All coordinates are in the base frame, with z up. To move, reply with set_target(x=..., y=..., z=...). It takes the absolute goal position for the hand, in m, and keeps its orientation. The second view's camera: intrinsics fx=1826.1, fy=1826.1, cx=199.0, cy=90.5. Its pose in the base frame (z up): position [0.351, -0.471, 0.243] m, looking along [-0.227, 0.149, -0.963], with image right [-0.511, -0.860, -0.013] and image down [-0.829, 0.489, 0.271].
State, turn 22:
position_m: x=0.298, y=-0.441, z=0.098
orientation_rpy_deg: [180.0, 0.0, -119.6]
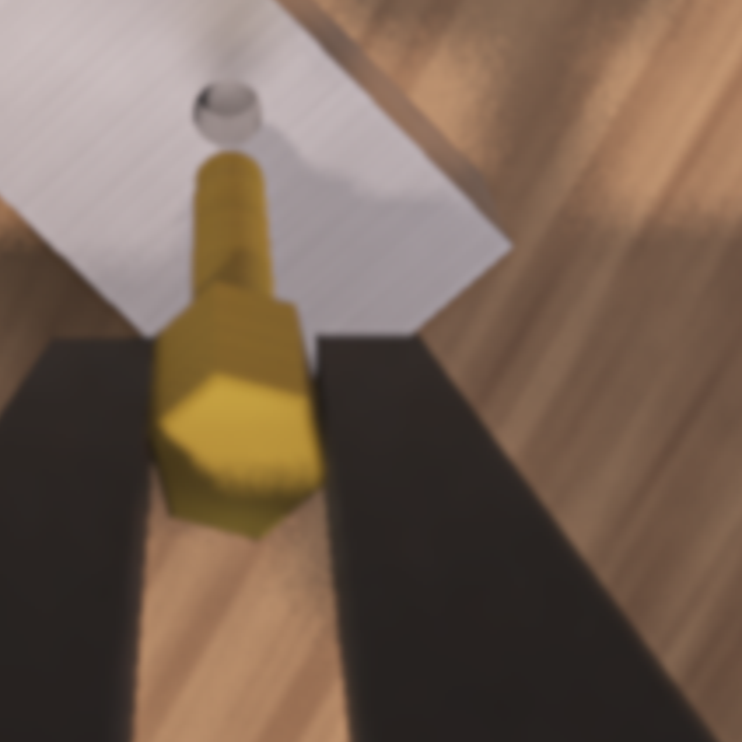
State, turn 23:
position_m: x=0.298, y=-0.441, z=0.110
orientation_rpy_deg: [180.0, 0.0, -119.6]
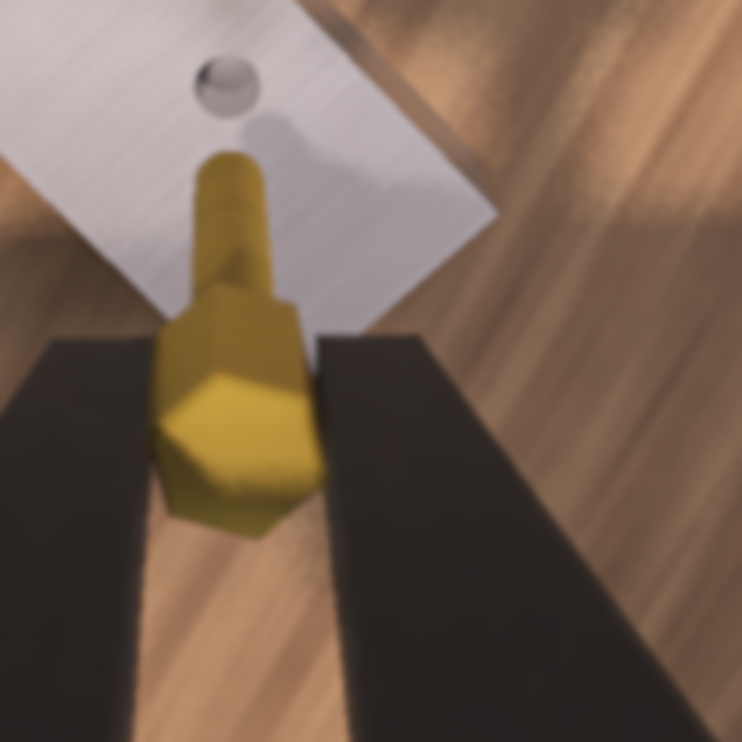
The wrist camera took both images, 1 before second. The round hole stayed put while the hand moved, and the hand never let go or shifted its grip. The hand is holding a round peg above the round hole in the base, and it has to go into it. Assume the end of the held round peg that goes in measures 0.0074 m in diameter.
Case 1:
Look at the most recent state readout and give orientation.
[180.0, 0.0, -119.6]

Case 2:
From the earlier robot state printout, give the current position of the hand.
x=0.298, y=-0.441, z=0.110
